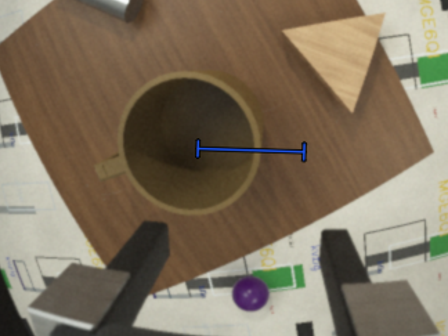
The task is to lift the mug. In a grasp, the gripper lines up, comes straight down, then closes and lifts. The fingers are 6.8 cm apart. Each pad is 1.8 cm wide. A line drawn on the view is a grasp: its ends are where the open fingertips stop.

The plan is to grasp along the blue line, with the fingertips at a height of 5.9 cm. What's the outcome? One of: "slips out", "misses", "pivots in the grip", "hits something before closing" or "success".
success
